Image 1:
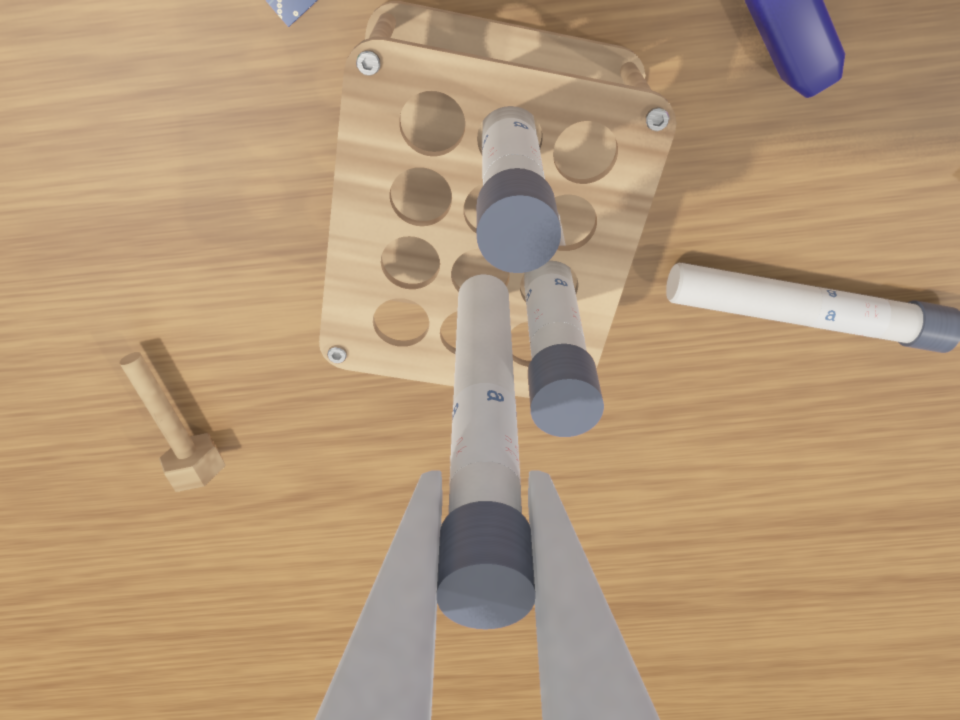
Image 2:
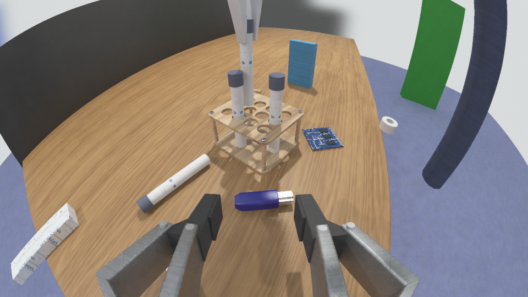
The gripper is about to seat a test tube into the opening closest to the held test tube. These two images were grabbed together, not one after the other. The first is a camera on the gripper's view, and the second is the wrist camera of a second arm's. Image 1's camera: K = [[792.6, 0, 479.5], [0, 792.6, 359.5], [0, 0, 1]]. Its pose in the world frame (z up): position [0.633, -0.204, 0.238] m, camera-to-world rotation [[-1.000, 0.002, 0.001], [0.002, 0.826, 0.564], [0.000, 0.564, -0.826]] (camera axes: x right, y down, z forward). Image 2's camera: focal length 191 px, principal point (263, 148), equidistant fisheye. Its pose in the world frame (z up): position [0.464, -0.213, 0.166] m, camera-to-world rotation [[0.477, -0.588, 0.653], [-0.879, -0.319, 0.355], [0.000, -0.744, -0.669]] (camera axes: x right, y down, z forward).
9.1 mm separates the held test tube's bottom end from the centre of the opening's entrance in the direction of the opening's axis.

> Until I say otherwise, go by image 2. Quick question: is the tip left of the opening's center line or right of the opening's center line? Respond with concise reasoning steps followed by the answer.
Tip at (248, 103), opening at (249, 110)
Gap along the axis ≈ 9.1 mm
Pushed straight in, it lands at (248, 110)
Its miss has a component of 1.1 px left
Scale that way ≈ 0.82 px/mm
Offset = 1.1 / 0.82 = 1.3 mm
=> Left

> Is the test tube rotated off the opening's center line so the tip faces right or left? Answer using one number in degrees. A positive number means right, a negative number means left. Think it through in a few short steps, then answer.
Tip at (248, 103)
50 mm back along its center line: (246, 63)
If it were straight, that would be at (246, 63)
The difference has a component of 0.0 px right
At about 0.94 px/mm, that's 0.0 / 0.94 = 0.0 mm
Its rear end leans asin(0.0 / 50) = 0° that way
=> 0

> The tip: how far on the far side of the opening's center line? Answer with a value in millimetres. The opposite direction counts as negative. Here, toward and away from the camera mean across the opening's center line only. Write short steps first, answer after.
Image 2: tip at (248, 103), opening at (249, 110)
Image 1: tip at (483, 295), opening at (480, 275)
Let g be the gap along the axis, d the offset away from image 2's camera, and s the offset to the right in image 2
s ≈ -1.3 mm
In image 2 it looks 7.8 mm out along the axis: 0.86 g + 0.51 d = 7.8
In image 1 it looks 0.8 mm across the axis (right is positive): -0.84 d - 0.55 s = 0.8
Solving: g = 9.1 mm, d = -0.1 mm
=> -0.1
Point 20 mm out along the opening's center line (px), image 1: (480, 313)
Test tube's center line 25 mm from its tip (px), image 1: (484, 347)
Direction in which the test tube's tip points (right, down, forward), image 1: [0.00, -0.56, 0.83]
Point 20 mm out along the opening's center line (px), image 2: (249, 95)
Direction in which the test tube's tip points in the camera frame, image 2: [0.00, 0.74, 0.67]
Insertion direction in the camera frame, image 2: [0.00, 0.74, 0.67]
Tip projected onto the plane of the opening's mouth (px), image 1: (483, 278)

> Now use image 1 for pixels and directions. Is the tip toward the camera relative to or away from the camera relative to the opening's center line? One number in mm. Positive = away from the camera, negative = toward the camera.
1.0

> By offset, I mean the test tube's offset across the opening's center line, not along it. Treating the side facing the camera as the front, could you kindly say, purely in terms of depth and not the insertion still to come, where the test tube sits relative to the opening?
Behind it
